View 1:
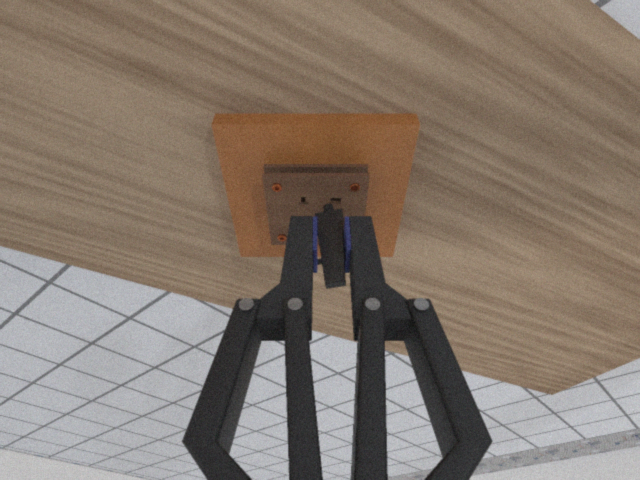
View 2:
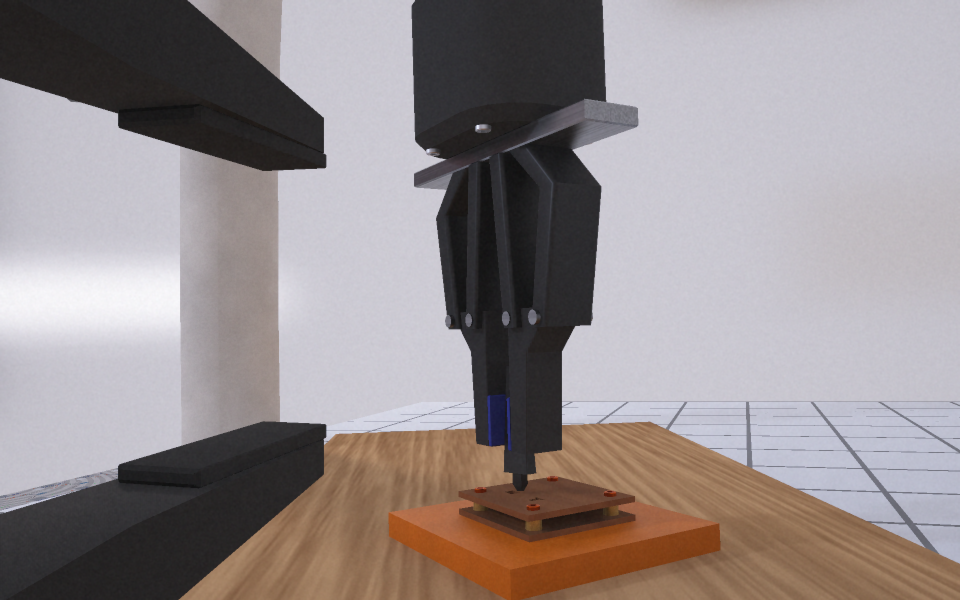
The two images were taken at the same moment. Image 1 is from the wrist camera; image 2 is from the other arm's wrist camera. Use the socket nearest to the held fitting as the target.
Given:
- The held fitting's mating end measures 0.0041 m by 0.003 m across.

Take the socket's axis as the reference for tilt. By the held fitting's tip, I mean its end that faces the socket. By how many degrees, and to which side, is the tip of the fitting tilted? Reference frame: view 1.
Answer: 3° to the left
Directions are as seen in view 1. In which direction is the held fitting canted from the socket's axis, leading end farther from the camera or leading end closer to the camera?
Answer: Closer
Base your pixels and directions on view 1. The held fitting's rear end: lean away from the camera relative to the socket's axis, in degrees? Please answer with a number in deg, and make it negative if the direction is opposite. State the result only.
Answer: +2
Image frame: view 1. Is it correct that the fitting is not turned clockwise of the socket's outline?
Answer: Yes
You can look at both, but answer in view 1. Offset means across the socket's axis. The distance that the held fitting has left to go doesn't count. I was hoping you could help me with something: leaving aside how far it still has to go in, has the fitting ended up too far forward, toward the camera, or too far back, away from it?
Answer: back
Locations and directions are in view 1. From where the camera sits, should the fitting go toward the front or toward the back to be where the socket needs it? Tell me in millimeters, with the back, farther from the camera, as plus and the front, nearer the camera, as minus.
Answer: -1 mm
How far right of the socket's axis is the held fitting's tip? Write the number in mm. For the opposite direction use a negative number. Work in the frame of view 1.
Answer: -3
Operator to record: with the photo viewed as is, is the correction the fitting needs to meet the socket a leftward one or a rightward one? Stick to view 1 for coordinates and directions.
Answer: Rightward
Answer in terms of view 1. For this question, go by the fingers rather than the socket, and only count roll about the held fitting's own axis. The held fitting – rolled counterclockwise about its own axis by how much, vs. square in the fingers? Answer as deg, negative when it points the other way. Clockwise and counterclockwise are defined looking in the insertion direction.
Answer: +11
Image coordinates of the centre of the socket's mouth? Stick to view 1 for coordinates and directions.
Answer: (335, 200)
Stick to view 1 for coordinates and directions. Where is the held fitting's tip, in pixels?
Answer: (328, 204)
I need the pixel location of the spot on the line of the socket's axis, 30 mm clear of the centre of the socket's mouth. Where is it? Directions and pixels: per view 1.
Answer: (337, 254)
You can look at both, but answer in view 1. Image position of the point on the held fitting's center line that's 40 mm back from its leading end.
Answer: (335, 282)
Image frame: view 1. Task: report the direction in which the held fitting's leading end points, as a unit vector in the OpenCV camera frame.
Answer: [-0.05, -0.75, 0.66]
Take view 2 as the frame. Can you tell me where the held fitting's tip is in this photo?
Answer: (520, 490)
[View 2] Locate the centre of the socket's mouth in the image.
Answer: (512, 492)
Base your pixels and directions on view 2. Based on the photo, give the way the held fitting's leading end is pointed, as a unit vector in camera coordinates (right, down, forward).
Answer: [0.03, 0.99, -0.10]
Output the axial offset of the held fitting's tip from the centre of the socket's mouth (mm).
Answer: 1 mm
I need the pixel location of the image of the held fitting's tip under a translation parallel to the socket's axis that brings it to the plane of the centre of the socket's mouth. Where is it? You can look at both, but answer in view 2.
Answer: (520, 493)
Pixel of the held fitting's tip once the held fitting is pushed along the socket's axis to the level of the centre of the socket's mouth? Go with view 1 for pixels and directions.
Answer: (328, 203)
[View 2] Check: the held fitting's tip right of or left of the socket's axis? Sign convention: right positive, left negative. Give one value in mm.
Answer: +3
